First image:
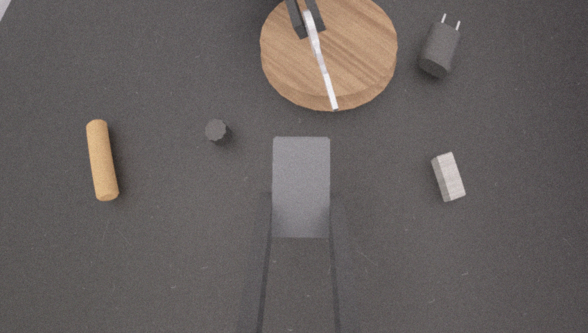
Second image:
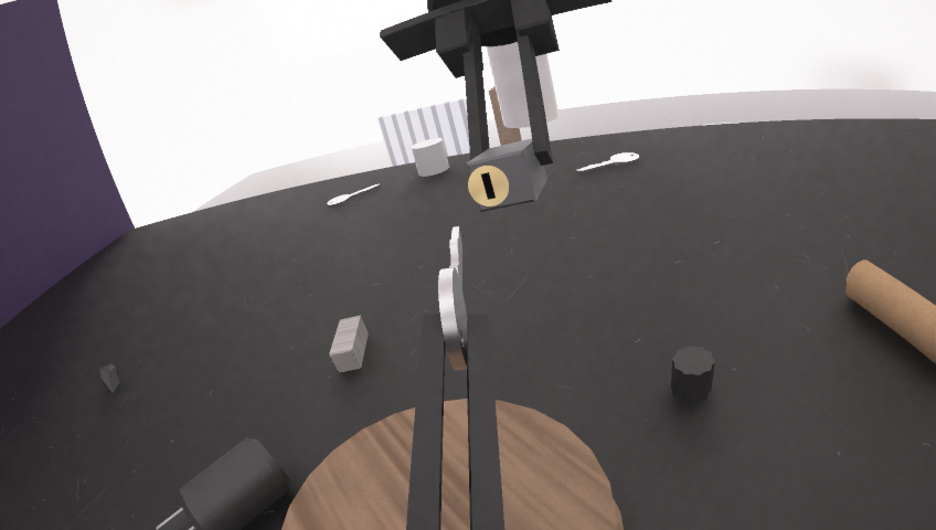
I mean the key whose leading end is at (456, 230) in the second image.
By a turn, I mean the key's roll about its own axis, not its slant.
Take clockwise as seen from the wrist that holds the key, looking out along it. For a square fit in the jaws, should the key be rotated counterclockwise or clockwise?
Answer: Clockwise

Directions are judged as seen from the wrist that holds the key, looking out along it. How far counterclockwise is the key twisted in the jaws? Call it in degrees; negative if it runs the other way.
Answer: 11.2

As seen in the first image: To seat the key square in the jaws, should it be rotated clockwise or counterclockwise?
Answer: Counterclockwise

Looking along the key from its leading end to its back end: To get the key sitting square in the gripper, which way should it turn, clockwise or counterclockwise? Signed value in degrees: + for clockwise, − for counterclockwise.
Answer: -11.2
